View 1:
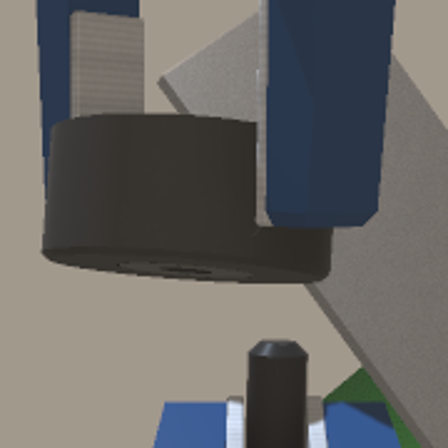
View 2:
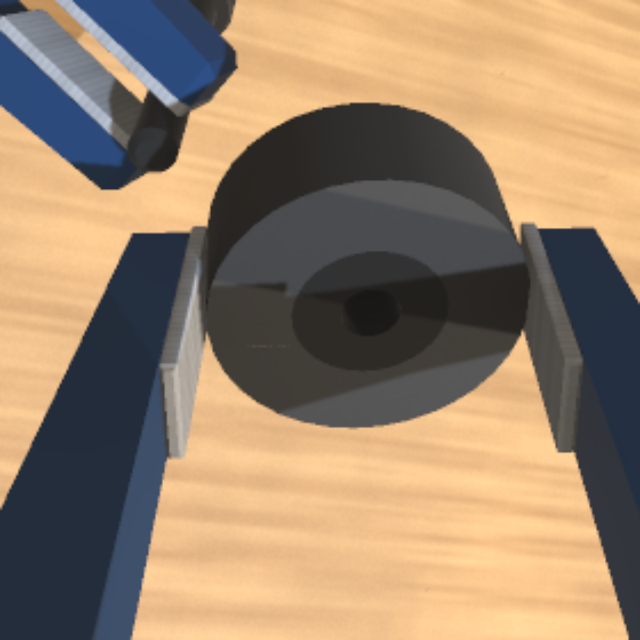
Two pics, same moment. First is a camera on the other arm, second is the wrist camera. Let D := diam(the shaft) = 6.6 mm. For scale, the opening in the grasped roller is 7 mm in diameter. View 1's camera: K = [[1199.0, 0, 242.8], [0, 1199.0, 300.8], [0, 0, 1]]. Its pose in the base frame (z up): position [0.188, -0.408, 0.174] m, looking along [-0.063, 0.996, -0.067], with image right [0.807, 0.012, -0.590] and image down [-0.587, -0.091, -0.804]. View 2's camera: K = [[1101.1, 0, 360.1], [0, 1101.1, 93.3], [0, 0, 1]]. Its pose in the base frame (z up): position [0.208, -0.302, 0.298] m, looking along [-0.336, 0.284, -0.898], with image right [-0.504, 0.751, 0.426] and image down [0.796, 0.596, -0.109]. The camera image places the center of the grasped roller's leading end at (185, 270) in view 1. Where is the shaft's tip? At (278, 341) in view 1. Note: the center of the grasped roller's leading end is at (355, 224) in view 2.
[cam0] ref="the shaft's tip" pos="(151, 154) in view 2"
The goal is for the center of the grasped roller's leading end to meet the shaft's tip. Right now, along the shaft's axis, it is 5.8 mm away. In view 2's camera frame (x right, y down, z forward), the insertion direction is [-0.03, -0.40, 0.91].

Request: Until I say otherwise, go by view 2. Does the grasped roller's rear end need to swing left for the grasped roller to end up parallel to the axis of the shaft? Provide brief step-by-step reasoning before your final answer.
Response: Leading end at (355, 224)
10 mm back along its center line: (364, 276)
If it were straight, that would be at (357, 267)
The difference has a component of 8.6 px right
At about 8.38 px/mm, that's 8.6 / 8.38 = 1.0 mm
Its rear end leans asin(1.0 / 10) = 6° that way, so its leading end points left
Answer: Yes
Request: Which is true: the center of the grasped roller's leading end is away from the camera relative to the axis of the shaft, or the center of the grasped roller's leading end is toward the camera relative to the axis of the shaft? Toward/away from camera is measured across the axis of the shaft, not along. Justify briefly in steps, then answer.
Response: View 2: leading end at (355, 224), shaft at (151, 154)
View 1: leading end at (185, 270), shaft at (278, 341)
Let g be the gap along the axis, d the offset away from view 2's camera, and s the offset to the right in view 2
s ≈ 26.9 mm
In view 2 it looks 0.8 mm out along the axis: 0.48 g + 0.86 d - 0.17 s = 0.8
In view 1 it looks 8.7 mm out along the axis: 0.99 g + 0.07 d + 0.1 s = 8.7
Solving: g = 5.9 mm, d = 3.0 mm
Answer: Away
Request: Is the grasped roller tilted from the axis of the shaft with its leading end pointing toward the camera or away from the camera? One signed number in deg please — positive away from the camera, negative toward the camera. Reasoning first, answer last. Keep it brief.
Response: If it were straight, the grasped roller would be seen about 31° from end-on
It's seen about 38° from end-on
Its rear end leans 38 - 31 = 7° away from the camera, so its leading end points toward the camera
Answer: -7
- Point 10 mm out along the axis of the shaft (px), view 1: (281, 250)
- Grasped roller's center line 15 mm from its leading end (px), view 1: (194, 155)
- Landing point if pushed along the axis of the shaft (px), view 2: (354, 201)
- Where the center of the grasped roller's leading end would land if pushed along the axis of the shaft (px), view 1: (184, 315)
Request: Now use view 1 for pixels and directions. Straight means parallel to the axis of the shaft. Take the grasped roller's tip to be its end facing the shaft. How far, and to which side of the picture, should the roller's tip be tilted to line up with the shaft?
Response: 2° to the right
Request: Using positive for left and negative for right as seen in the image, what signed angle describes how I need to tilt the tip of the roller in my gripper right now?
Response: -2°
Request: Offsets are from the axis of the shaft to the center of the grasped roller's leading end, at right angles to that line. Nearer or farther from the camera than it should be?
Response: farther
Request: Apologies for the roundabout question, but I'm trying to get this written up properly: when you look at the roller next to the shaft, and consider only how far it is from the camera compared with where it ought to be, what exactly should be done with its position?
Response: Move it closer to the camera
